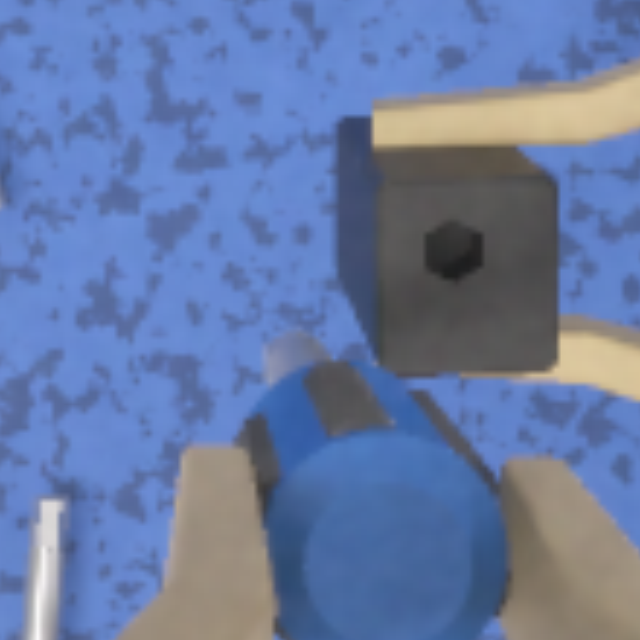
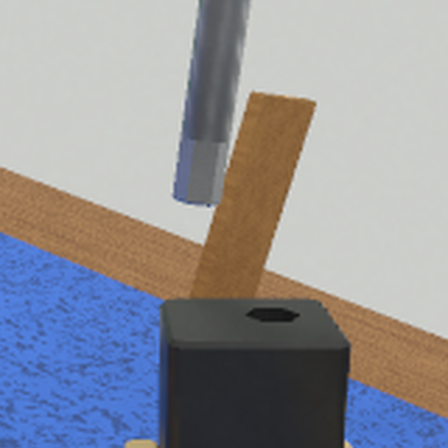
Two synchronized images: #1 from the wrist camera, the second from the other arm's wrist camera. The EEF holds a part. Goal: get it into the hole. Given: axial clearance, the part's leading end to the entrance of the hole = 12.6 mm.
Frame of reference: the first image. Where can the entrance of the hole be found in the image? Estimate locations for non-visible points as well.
(452, 251)
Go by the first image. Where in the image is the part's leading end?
(294, 359)
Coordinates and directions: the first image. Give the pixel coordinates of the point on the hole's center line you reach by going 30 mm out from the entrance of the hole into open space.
(493, 307)
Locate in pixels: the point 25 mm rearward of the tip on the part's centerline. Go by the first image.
(309, 392)
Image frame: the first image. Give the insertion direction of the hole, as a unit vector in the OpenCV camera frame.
[0.01, -0.16, 0.99]
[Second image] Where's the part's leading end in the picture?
(196, 202)
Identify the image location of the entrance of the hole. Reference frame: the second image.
(272, 314)
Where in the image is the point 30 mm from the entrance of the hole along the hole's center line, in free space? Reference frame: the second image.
(282, 103)
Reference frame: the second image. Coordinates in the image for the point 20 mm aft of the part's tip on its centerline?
(214, 73)
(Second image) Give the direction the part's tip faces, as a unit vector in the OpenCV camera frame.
[-0.12, 0.95, 0.28]
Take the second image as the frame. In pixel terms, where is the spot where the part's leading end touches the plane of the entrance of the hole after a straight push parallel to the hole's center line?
(194, 279)
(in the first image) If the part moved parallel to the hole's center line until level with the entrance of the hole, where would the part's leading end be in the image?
(286, 333)
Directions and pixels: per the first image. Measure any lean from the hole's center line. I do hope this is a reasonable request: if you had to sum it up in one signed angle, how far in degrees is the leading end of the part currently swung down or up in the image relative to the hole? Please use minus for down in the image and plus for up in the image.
-6.6°
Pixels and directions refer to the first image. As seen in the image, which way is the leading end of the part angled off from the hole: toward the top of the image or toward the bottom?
bottom
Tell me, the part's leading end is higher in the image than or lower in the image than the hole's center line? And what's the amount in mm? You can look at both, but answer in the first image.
10.3 mm lower
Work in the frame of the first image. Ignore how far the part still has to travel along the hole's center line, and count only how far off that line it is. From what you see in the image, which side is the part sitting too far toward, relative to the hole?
The left
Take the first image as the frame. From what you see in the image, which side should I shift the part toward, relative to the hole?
The right
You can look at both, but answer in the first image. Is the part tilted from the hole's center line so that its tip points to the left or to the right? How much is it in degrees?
0.9° right
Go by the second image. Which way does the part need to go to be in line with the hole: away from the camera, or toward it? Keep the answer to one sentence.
It needs to go toward the camera.
